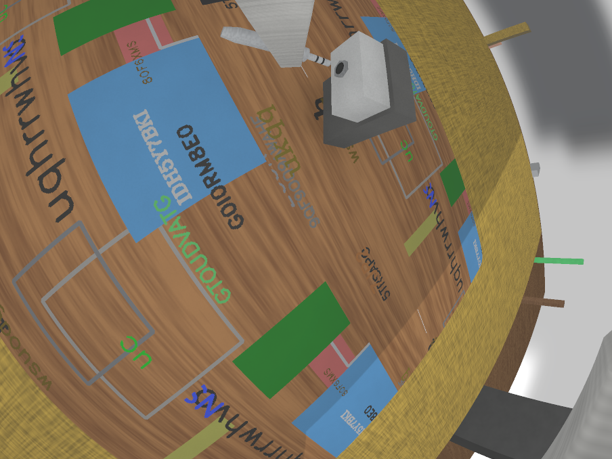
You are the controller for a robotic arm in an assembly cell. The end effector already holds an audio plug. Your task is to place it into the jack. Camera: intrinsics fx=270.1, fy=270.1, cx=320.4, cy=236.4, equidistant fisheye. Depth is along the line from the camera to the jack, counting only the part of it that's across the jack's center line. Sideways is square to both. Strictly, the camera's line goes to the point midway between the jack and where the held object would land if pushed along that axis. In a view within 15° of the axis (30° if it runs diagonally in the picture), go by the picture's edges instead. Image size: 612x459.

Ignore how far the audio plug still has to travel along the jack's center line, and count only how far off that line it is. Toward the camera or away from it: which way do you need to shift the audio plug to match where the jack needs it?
Toward

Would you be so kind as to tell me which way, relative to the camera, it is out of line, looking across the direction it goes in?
Away from the camera
